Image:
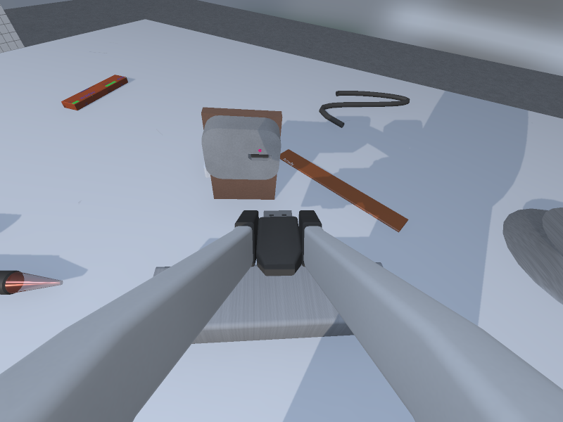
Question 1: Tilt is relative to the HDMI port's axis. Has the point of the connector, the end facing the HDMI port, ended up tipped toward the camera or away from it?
Away from it

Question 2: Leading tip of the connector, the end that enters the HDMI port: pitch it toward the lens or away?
Toward the lens

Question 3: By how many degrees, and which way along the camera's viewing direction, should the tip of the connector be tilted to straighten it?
13° toward the camera

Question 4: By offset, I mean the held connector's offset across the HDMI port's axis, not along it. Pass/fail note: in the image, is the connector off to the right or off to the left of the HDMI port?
Off to the right

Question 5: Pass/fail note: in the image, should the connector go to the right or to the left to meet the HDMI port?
To the left

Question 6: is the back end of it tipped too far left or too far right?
left

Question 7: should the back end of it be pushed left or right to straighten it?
right
